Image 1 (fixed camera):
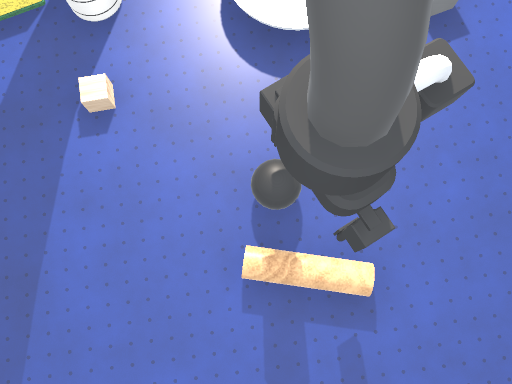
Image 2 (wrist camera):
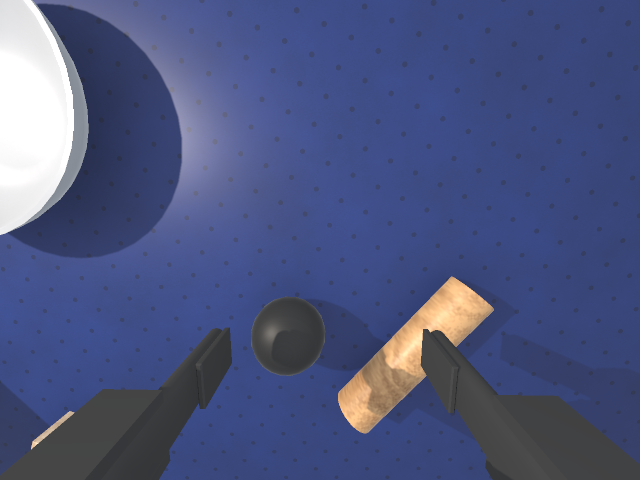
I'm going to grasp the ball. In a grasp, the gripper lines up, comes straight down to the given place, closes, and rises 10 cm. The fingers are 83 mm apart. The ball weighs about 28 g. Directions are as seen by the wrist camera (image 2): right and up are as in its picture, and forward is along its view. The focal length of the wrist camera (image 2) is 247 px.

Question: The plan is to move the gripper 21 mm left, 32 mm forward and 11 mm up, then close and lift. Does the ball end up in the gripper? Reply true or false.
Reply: false

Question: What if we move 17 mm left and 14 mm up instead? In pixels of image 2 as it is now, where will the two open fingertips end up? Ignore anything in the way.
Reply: (191, 312) and (381, 314)

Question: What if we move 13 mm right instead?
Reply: (260, 345) and (451, 347)
